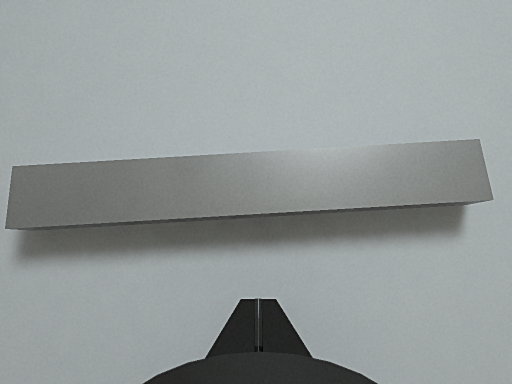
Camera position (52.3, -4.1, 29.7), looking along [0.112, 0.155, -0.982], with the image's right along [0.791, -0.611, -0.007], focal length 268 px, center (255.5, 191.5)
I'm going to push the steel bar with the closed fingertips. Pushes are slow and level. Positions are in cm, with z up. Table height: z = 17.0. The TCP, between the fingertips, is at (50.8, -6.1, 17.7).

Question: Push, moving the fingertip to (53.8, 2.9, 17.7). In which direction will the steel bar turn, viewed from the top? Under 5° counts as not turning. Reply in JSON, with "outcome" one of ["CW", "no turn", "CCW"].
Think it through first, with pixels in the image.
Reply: The push goes from (258, 303) to (193, 109).
In the image, it goes mostly up.
The center of mass is at (249, 186).
The push's line passes left of the center of mass.
Pushing up, left of the center of mass, turns it clockwise.
Answer: {"outcome": "CW"}
